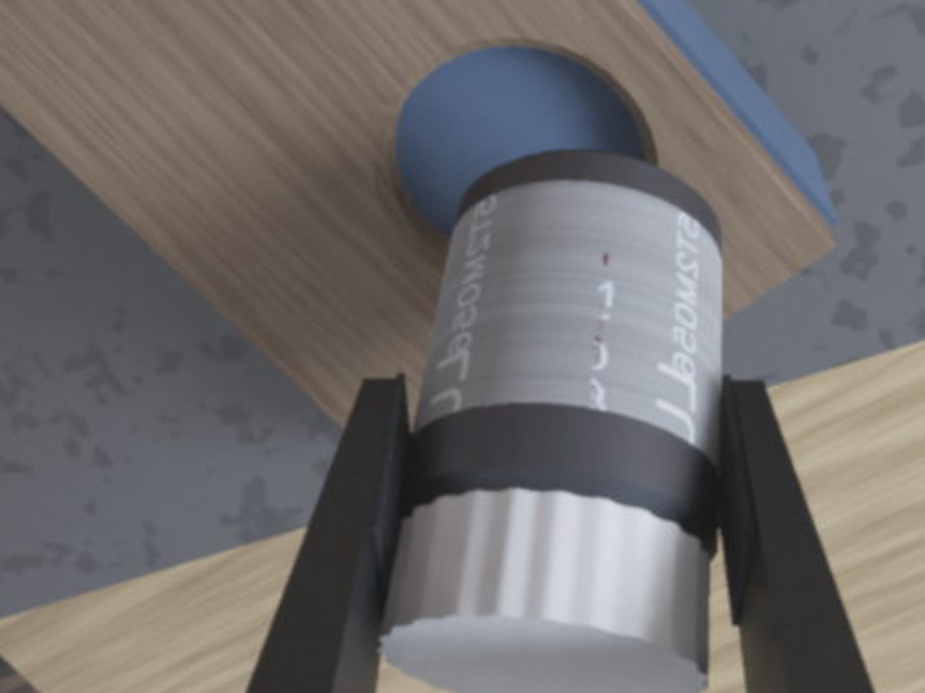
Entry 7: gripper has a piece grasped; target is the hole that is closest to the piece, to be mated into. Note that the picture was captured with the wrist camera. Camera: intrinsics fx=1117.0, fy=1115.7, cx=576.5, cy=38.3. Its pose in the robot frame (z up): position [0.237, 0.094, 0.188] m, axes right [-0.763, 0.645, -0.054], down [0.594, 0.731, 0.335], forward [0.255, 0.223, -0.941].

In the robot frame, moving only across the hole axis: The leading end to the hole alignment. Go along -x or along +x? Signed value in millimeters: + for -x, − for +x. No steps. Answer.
-8.9

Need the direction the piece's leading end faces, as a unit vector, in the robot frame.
[-0.33, -0.31, -0.89]

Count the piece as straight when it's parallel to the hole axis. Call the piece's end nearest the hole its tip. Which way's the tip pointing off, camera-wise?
Toward the camera.

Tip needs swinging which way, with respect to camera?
Away from the camera.

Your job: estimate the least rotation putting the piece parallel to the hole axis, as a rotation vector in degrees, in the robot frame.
[19, -19, 0]

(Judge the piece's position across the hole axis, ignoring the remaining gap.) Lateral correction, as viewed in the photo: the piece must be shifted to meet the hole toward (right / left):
Left

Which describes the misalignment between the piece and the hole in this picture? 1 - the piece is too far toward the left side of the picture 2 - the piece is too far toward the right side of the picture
2
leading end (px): [589, 221]
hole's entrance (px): [514, 173]
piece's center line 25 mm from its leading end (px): [572, 386]
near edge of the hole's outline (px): [532, 52]
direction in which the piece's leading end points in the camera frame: [0.10, -0.72, 0.69]
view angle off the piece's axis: 55.8°
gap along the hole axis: 13.7 mm
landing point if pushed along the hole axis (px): [593, 177]
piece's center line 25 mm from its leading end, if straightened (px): [580, 322]
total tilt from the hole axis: 26.9°
